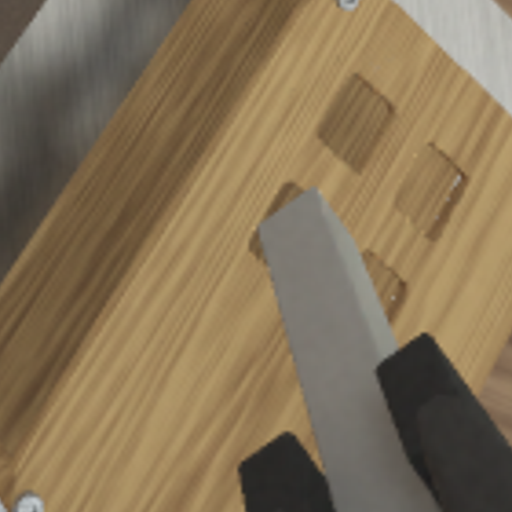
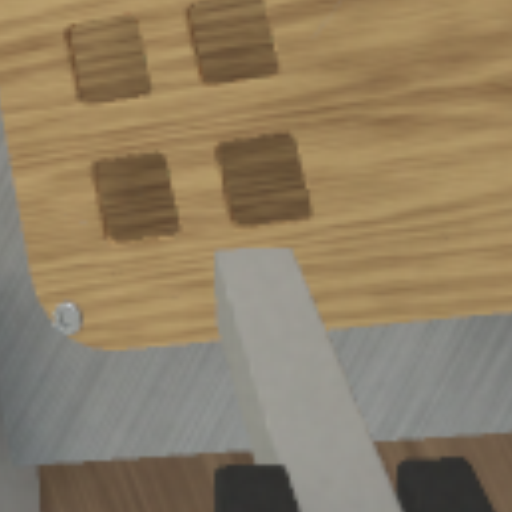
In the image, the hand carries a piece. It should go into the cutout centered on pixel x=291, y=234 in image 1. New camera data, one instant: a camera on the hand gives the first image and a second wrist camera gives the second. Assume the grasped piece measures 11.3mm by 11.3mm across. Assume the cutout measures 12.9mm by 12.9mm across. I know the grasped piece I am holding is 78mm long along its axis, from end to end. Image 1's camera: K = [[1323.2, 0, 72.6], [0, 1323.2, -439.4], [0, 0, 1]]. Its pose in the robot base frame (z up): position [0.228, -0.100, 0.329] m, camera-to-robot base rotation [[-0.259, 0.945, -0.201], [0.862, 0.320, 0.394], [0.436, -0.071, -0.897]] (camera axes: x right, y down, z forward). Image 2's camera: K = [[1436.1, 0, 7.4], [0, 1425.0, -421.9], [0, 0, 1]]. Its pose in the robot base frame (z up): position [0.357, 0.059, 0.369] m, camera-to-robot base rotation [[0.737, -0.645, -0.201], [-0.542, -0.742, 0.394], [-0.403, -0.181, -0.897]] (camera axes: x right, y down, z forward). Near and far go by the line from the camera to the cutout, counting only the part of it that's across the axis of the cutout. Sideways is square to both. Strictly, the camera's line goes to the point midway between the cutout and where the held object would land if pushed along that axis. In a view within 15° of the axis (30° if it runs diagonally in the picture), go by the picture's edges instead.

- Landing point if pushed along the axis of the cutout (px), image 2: [281, 259]
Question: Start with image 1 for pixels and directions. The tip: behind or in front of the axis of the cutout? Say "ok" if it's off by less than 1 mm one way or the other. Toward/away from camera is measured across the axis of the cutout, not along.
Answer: In front
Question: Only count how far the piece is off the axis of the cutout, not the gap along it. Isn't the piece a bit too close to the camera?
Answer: Yes
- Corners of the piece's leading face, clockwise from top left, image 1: [254, 227], [314, 184], [357, 244], [297, 287]
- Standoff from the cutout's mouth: 16.3 mm
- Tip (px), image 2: [254, 287]
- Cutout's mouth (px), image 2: [262, 181]
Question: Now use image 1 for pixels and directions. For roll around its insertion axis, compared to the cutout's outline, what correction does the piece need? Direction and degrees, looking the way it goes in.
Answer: Counterclockwise 12°
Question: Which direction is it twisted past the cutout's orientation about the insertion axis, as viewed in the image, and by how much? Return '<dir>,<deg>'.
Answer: clockwise,12
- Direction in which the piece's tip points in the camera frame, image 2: [0.00, 0.00, 1.00]
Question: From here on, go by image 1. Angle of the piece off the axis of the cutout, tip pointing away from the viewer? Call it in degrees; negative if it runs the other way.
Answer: 19
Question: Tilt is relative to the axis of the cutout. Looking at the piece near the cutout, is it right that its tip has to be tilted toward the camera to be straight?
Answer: Yes
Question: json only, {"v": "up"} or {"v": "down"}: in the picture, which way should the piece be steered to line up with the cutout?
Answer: {"v": "down"}
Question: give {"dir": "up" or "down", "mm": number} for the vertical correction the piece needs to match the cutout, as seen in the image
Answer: {"dir": "down", "mm": 1.0}
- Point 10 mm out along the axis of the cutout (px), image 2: [246, 195]
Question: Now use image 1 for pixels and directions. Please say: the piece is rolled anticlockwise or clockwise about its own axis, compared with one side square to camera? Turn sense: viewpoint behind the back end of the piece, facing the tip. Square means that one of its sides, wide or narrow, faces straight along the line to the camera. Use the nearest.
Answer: Anticlockwise
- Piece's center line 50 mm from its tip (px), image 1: [381, 454]
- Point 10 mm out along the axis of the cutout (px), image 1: [327, 258]
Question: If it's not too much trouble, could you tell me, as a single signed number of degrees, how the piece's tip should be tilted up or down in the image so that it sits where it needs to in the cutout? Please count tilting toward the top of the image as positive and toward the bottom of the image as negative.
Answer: -18°
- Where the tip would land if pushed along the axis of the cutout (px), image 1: [247, 197]
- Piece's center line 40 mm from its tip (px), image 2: [314, 460]
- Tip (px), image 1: [306, 235]
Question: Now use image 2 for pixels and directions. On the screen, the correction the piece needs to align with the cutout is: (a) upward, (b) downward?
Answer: (a) upward
